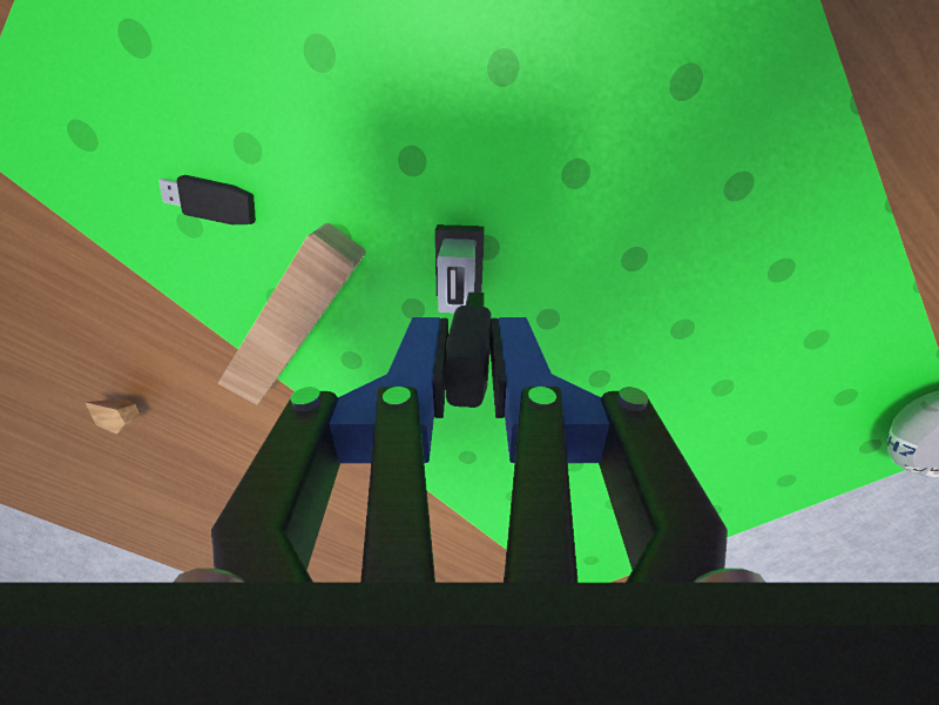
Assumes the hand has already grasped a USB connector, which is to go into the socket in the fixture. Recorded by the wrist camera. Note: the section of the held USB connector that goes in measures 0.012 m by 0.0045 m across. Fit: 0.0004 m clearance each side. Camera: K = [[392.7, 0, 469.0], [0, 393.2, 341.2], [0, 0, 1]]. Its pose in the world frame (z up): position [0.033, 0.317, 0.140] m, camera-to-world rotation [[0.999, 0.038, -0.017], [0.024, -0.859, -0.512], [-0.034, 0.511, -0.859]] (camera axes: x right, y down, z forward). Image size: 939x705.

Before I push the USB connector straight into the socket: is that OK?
No. Swing the USB connector's back end 3 degrees right, pivoting on its tip. Shift the USB connector 7 mm left and 1 mm toward the camera. Then push it straight in.

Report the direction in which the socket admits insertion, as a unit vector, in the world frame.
[0.00, 0.00, -1.00]

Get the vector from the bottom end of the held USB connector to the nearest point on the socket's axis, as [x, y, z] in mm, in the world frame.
[-6.6, 2.0, 0.0]

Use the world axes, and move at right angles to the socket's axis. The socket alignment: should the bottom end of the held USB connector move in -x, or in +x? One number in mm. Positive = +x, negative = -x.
-7

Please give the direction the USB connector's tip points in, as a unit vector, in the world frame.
[0.05, -0.01, -1.00]

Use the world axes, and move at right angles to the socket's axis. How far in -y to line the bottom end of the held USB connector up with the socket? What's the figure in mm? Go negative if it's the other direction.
-2

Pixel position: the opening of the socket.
(455, 286)

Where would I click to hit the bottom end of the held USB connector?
(476, 311)

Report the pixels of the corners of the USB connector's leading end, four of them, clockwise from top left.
(468, 291), (484, 292), (483, 330), (468, 329)

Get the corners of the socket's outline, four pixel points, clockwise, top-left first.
(447, 266), (464, 266), (463, 304), (447, 304)

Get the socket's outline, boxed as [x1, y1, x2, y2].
[447, 266, 464, 304]

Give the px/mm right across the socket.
3.2

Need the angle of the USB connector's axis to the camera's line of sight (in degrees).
26 degrees

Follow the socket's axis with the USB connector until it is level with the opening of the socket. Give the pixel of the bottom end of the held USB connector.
(476, 292)

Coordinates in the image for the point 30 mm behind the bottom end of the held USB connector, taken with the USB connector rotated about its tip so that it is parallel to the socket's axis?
(473, 372)
